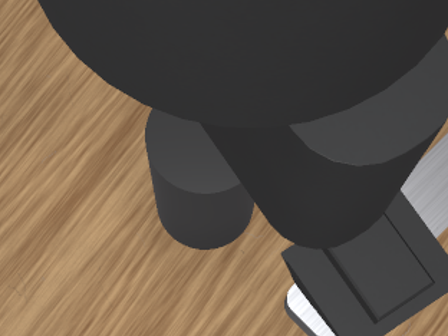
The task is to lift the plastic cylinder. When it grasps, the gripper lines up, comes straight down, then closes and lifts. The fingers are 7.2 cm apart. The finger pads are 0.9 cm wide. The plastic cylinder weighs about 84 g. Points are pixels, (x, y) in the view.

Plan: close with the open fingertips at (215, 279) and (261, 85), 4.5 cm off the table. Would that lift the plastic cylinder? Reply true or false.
true
